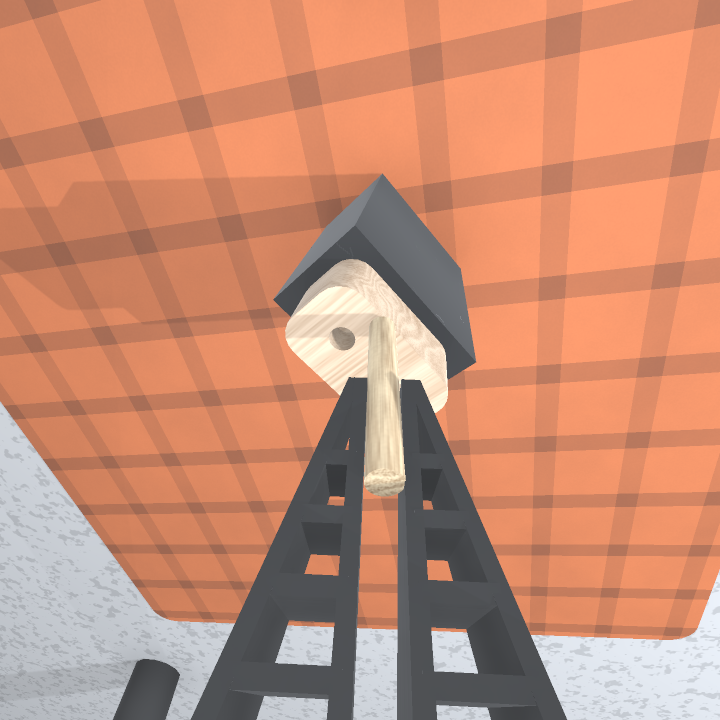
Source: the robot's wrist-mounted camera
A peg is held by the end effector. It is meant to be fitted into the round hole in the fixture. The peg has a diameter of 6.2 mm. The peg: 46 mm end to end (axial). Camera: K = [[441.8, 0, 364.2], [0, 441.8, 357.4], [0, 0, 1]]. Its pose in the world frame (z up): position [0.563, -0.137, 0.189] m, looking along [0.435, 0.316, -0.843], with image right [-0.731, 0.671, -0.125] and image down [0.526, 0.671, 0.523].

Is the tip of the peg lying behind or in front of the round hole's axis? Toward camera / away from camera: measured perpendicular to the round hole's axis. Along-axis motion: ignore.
In front
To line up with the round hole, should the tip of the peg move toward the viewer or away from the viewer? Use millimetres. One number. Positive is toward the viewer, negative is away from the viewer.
-6.7
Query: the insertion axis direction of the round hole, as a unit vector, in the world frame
[0.00, 0.00, -1.00]
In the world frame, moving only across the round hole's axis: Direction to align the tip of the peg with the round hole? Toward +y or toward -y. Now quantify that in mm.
-y, 3.4 mm
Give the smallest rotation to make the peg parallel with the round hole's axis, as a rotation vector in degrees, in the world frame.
[5, 3, 0]
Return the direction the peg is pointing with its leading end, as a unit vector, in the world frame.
[0.05, -0.09, -0.99]
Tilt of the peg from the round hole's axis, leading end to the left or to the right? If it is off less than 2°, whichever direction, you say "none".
Left
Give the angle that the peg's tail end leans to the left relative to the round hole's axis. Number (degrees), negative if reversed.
-6
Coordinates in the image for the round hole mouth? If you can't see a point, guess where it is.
(342, 338)
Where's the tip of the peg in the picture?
(382, 328)
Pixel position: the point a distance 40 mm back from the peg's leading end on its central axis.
(384, 454)
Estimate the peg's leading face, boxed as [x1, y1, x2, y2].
[369, 316, 395, 339]
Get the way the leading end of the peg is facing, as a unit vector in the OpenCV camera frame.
[0.02, -0.56, 0.83]
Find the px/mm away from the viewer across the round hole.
3.5
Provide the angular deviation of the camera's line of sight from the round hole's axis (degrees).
31°
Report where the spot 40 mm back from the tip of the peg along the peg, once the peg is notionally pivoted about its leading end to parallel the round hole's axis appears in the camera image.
(359, 446)
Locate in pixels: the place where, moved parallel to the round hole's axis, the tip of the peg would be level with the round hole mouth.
(382, 324)
